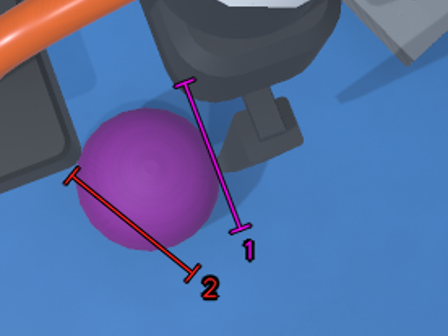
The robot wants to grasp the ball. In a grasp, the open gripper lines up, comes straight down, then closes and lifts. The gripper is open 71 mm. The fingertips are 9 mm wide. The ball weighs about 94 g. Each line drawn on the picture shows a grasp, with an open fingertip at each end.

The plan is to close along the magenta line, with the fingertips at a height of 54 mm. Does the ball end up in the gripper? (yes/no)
no
